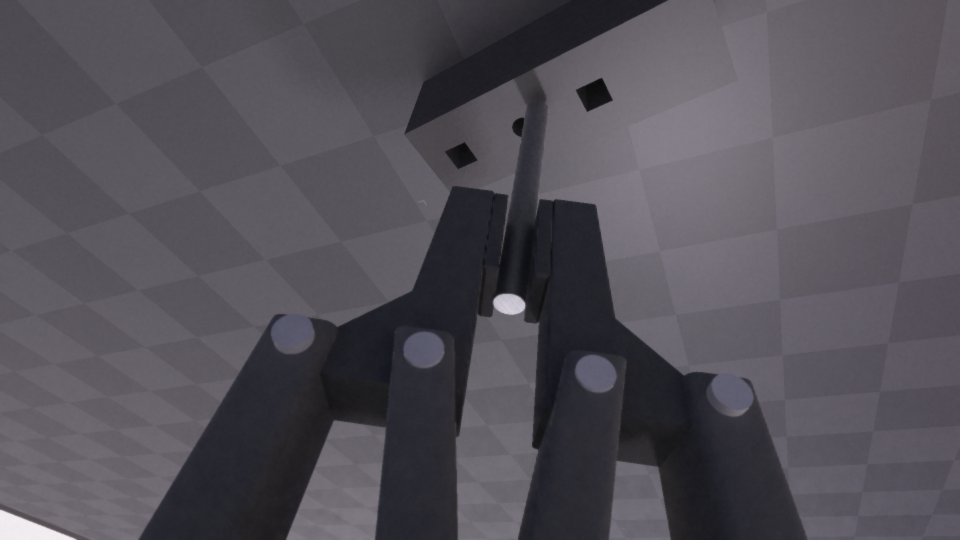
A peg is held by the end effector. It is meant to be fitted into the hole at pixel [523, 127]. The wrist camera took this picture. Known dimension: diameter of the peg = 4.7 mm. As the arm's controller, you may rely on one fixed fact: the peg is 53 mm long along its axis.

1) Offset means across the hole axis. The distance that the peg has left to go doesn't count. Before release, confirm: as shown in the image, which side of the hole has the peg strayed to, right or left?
Right

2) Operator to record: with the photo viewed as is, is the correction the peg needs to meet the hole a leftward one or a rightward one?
Leftward

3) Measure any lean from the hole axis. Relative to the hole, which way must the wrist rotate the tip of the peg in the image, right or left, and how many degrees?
Left, 2 degrees

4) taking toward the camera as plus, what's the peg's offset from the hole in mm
+5.9 mm

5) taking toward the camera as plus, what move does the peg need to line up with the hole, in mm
-5.9 mm
